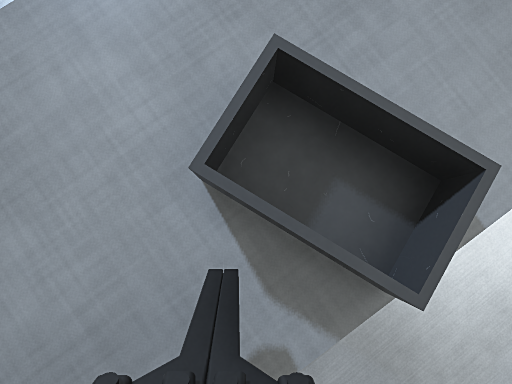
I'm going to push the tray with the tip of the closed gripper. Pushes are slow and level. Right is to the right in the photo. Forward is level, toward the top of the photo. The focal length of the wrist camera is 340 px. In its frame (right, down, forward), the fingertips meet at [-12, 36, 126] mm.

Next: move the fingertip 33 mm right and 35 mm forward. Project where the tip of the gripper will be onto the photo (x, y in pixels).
[310, 196]

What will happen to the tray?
It slides along with almost no turn.

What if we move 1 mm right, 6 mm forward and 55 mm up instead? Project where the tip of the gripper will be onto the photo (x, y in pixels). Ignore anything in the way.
[206, 310]
